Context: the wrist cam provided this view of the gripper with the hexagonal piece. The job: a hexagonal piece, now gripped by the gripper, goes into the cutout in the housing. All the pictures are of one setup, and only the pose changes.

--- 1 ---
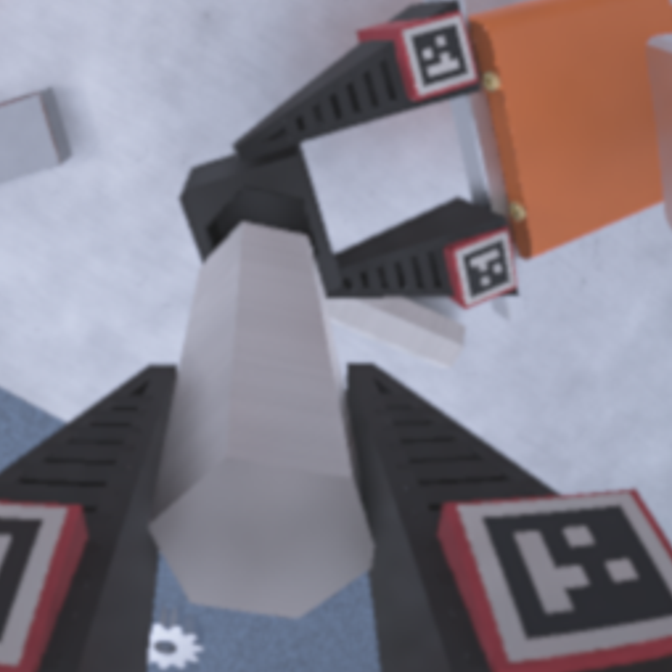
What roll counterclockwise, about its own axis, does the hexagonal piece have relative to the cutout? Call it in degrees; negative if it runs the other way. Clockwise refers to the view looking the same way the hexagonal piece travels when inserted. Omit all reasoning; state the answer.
0
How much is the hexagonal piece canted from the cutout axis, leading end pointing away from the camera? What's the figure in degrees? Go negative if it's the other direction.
0
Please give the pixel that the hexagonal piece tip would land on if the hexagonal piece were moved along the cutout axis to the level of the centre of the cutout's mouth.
(262, 239)

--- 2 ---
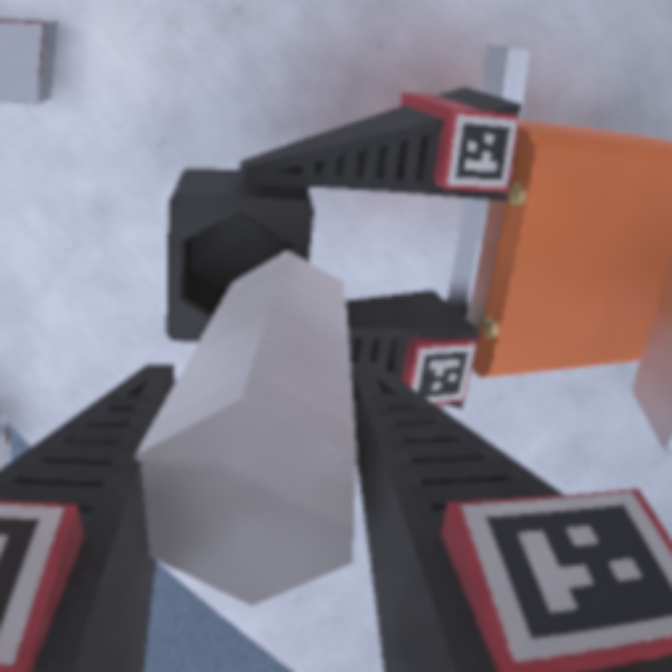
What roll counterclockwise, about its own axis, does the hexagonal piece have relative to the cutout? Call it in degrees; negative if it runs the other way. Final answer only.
6
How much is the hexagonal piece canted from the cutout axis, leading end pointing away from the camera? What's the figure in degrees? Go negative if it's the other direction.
9
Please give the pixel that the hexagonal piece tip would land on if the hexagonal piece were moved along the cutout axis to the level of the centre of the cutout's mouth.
(286, 292)

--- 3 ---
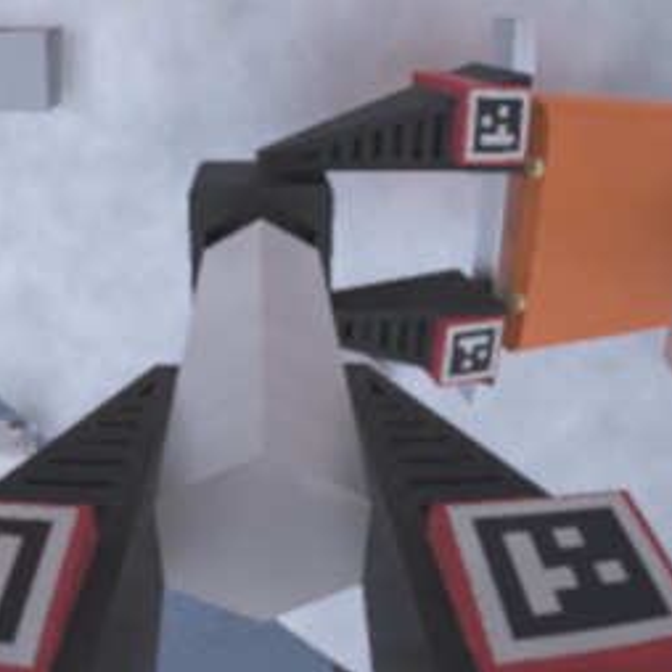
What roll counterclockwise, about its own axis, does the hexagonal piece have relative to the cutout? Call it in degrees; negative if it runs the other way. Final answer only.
0
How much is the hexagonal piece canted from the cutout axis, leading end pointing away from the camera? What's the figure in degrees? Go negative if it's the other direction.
0
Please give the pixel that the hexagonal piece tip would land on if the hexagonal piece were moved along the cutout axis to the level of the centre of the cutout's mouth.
(261, 263)

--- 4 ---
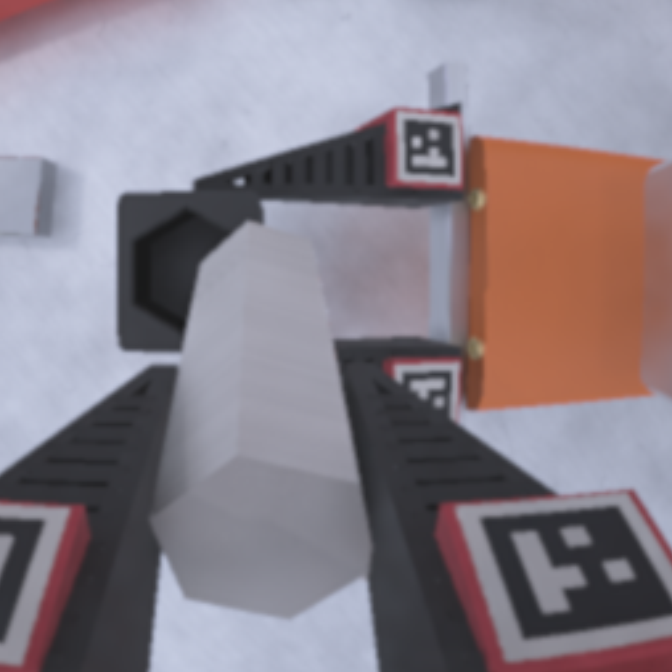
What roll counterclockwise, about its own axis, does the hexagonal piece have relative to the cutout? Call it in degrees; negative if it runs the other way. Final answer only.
13
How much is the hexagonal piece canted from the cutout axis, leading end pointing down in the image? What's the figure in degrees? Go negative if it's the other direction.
-21
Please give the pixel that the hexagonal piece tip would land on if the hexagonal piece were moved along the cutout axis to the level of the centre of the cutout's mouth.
(264, 280)

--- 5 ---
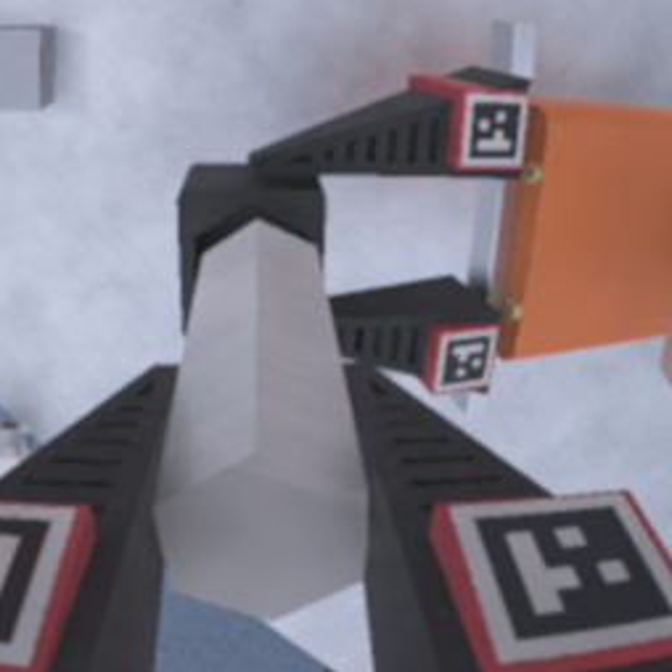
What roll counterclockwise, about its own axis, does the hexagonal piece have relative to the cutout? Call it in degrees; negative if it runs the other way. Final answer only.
5
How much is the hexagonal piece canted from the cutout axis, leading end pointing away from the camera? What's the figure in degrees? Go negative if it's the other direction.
0
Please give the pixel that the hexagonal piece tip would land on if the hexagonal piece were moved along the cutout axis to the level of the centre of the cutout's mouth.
(261, 268)
